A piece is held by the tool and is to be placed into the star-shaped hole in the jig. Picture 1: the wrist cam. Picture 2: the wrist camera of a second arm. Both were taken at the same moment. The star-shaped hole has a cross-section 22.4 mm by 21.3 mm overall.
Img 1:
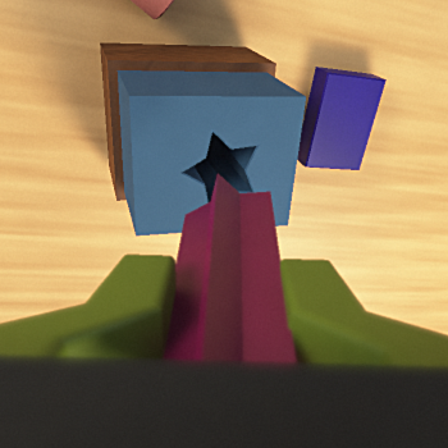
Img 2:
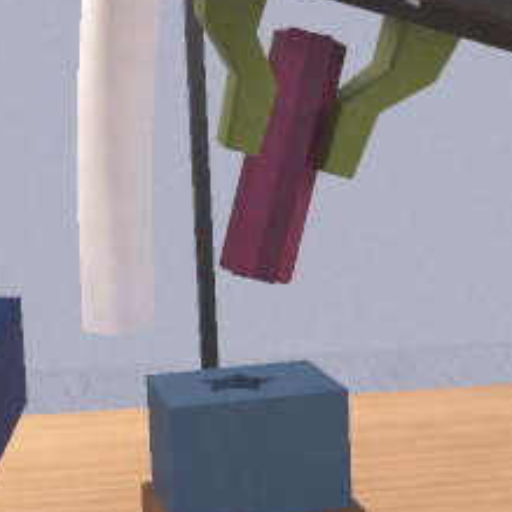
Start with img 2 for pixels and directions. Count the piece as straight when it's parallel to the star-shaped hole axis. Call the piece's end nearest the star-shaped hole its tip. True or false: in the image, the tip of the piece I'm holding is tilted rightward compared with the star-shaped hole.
False
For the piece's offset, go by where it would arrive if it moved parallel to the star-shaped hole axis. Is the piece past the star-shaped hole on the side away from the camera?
Yes
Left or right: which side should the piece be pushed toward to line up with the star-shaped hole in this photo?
left
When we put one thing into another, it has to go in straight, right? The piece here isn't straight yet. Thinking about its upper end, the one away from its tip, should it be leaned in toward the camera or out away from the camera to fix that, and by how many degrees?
In toward the camera, 4 degrees.
